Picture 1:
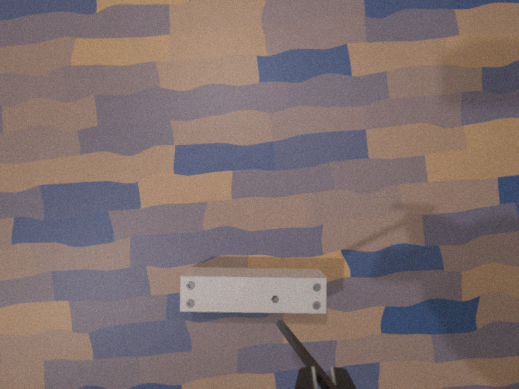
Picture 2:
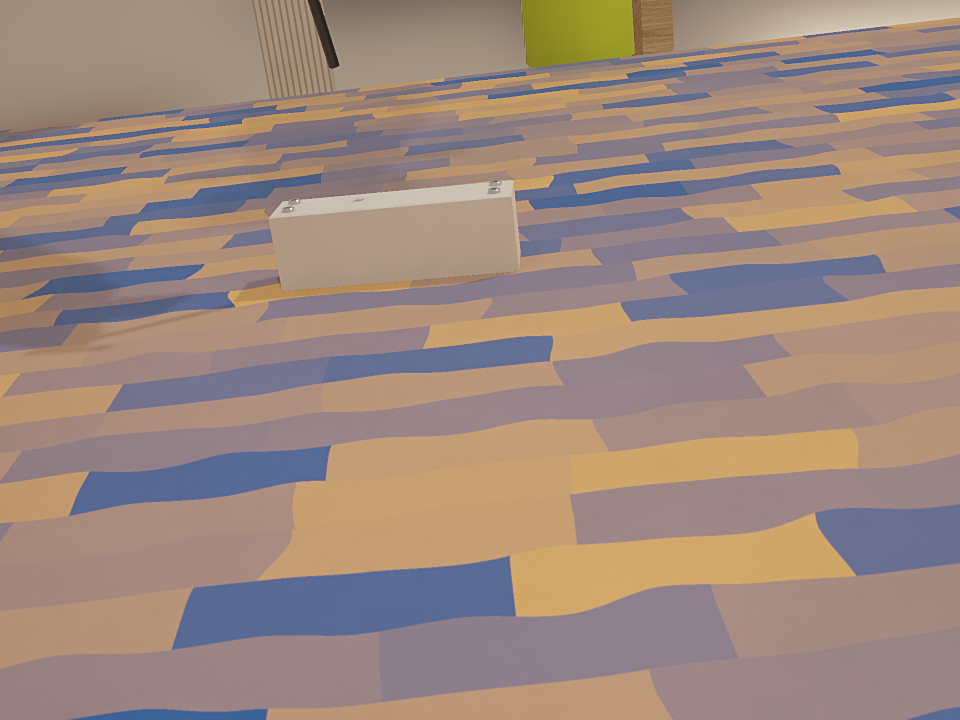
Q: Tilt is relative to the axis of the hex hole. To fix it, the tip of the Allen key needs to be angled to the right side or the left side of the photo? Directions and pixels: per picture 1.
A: It needs to be angled to the right side.
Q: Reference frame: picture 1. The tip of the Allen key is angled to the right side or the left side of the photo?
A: It is angled to the left side.
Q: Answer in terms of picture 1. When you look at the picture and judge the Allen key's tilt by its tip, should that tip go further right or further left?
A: The tip should go further right.
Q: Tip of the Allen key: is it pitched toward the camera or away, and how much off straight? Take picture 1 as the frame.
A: Away, 5°
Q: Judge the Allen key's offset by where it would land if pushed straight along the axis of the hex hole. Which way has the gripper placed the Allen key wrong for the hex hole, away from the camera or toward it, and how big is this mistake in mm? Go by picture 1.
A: Toward the camera, 2.3 mm.
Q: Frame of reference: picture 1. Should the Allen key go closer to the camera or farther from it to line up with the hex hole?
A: Farther
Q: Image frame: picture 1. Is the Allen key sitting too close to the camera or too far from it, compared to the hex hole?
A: Too close
